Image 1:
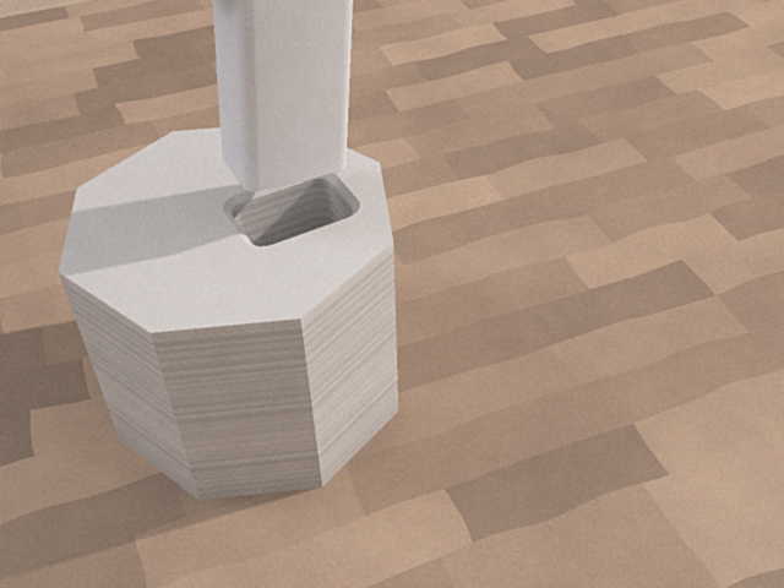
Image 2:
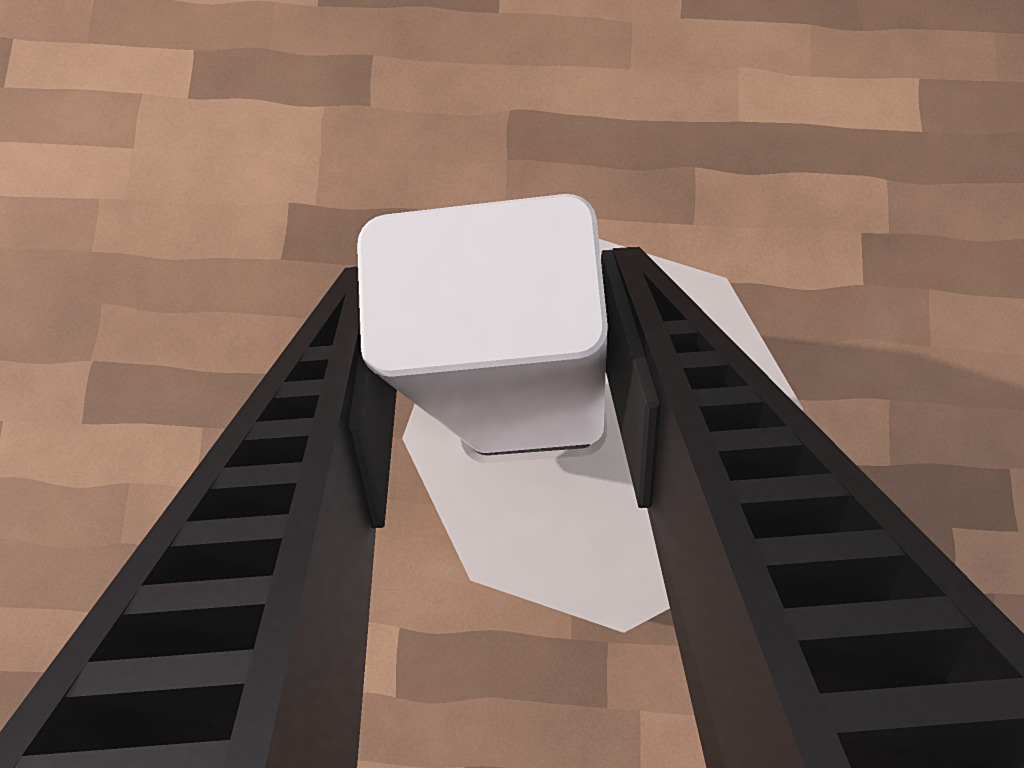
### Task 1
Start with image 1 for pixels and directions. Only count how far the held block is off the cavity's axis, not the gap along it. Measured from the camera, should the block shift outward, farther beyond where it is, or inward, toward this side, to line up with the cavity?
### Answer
Inward
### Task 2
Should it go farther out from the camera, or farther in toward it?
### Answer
Farther in toward the camera, 2 mm.
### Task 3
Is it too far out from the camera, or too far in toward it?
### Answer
Too far out from the camera, 2 mm.
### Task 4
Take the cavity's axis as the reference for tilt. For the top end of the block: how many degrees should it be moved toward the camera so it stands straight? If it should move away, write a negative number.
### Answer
+2°
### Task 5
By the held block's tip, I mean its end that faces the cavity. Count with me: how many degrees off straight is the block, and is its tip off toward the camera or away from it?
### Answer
2 degrees, toward the camera.
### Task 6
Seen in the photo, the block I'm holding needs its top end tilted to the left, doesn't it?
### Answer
Yes
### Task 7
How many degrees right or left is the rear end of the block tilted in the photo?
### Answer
6° right.
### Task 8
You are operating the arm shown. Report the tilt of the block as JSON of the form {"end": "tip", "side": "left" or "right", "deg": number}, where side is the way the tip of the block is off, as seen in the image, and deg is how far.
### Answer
{"end": "tip", "side": "left", "deg": 6}
